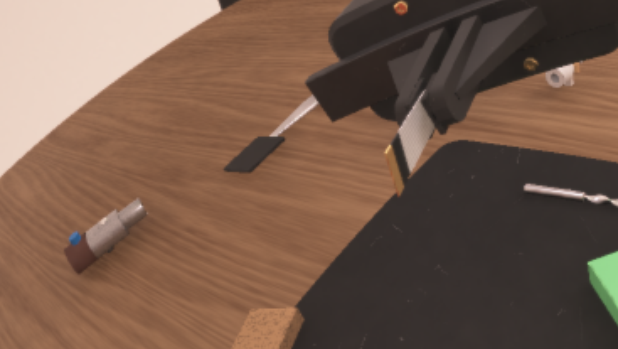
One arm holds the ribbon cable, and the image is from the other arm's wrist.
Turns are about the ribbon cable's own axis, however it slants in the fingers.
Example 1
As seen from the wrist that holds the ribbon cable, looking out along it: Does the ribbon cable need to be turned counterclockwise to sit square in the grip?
No
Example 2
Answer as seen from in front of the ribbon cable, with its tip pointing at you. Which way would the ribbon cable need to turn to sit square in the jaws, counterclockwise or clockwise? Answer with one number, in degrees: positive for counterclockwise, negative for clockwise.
+14.7
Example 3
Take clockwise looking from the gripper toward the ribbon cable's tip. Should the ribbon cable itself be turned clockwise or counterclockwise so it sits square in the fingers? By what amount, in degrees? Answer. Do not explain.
14.7° clockwise
